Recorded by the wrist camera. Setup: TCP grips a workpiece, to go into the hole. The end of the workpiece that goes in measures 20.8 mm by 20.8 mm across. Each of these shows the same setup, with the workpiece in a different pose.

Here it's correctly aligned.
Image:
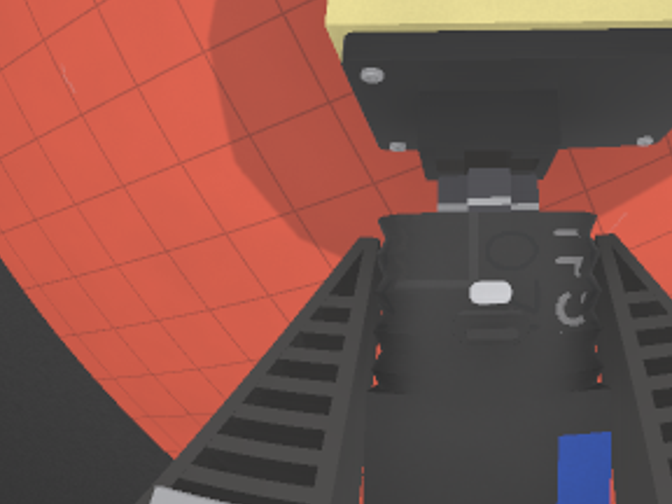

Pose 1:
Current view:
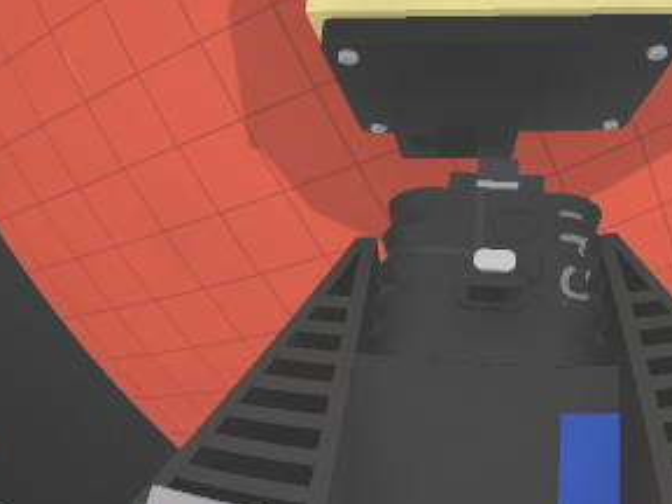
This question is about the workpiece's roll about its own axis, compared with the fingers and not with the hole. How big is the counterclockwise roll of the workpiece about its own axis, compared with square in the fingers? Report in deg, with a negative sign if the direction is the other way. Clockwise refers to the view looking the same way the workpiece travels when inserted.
-1

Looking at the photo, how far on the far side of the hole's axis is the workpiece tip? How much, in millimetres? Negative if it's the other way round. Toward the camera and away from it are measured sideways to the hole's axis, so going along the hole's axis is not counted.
-2.5

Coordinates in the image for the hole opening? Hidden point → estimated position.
[456, 142]

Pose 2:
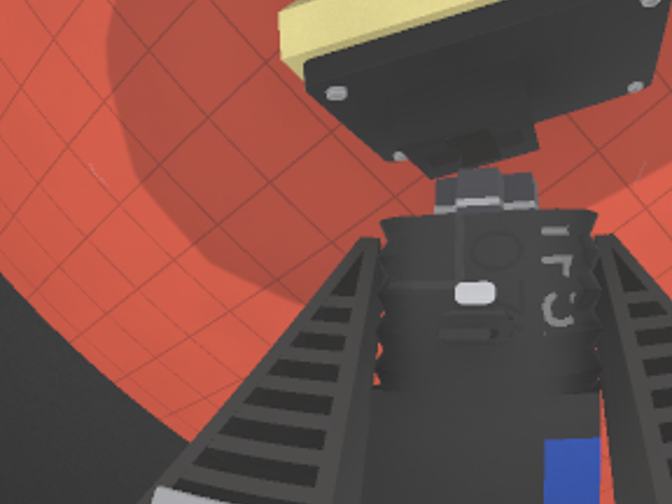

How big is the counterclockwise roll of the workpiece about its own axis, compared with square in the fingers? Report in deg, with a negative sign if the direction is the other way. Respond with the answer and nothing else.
13

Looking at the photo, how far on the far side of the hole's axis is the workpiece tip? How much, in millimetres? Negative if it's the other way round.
-2.2

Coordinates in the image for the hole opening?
[474, 149]

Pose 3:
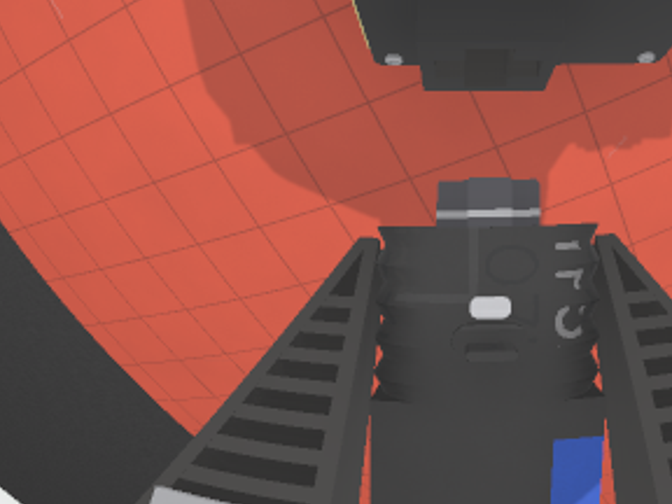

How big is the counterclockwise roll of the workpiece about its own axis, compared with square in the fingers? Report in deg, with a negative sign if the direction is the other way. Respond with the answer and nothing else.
0

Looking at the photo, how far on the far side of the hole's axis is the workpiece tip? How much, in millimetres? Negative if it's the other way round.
7.8

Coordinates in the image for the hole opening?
[487, 69]

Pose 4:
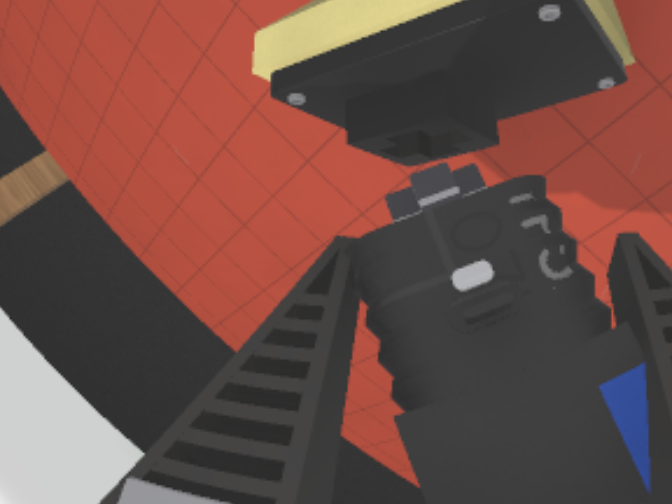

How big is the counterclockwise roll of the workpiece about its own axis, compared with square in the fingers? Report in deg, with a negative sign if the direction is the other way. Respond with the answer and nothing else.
2

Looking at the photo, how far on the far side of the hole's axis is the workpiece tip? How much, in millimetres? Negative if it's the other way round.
-13.7

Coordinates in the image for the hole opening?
[425, 145]

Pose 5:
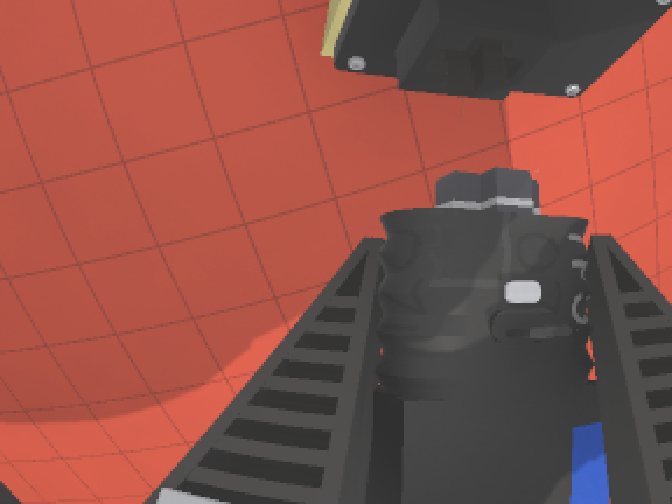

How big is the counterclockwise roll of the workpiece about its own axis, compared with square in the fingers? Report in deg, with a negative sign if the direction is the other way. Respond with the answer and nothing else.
-28

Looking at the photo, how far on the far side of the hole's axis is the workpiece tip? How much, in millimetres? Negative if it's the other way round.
5.2

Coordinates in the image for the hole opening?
[475, 65]

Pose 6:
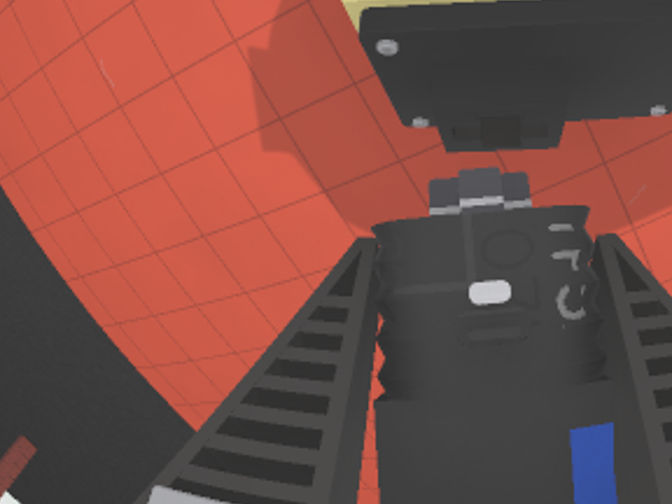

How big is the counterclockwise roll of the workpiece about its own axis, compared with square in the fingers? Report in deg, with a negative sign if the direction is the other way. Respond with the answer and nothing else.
0

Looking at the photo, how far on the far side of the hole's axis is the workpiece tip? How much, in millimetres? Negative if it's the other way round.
-3.6

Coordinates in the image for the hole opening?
[501, 133]

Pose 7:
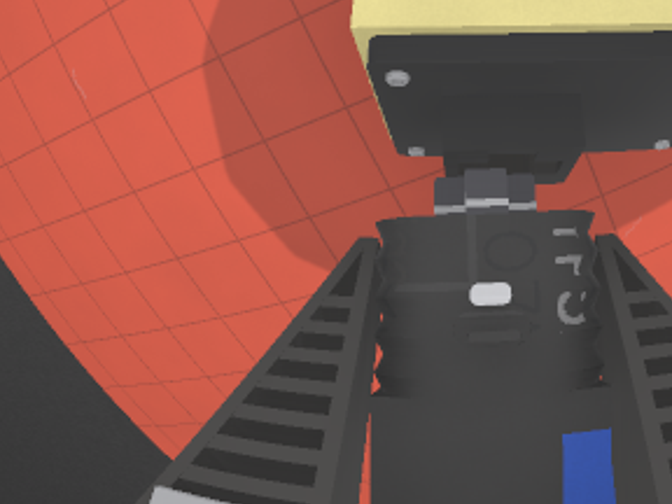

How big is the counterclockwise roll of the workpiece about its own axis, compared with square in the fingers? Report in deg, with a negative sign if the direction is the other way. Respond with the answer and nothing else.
0

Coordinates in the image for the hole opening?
[509, 169]
